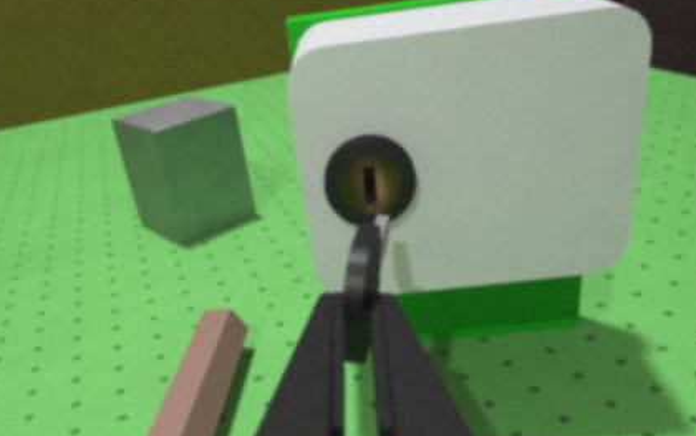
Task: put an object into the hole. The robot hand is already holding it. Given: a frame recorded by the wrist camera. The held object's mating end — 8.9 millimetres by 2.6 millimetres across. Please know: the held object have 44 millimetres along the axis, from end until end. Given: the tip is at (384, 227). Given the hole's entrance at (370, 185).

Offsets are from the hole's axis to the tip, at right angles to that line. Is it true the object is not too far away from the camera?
No
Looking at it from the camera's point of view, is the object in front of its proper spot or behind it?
behind
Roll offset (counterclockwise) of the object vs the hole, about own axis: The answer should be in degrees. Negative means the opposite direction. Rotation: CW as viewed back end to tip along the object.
-7.0
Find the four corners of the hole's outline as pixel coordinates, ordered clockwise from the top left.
(361, 166), (374, 165), (378, 202), (365, 204)
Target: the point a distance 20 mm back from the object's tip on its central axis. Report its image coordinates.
(371, 267)
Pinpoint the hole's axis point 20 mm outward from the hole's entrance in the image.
(373, 218)
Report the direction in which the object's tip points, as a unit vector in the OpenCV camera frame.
[0.21, -0.53, 0.82]
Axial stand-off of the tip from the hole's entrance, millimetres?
7 mm
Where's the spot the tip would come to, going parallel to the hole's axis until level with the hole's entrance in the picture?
(382, 216)
